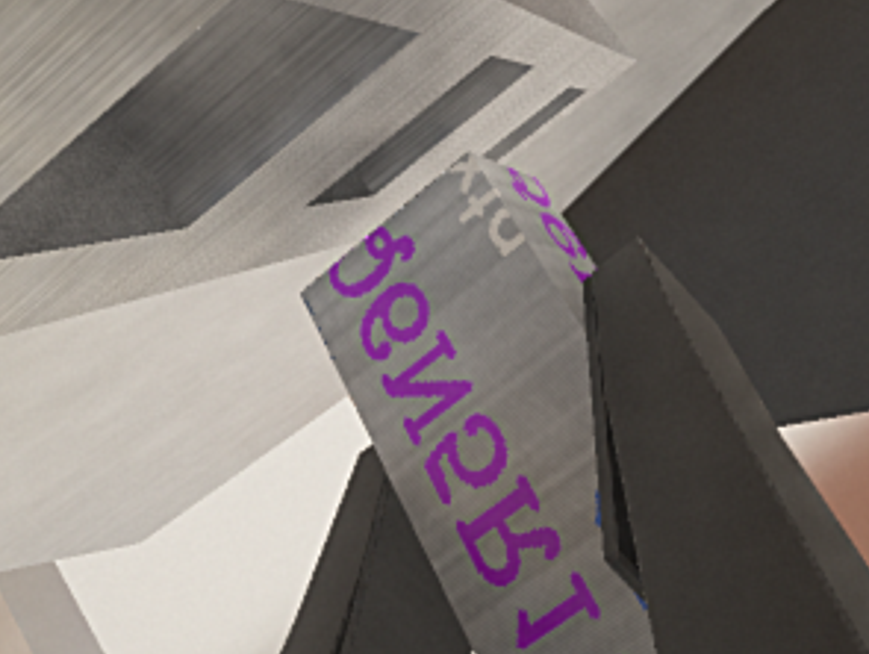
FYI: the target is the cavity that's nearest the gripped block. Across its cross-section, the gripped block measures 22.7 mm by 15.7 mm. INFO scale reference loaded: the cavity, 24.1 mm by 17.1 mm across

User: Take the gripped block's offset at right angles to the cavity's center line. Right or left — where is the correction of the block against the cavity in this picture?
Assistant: Right
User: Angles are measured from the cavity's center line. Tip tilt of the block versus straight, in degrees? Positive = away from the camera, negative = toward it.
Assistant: +15.2°
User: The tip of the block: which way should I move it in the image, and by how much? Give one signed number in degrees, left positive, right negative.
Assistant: 3.7°
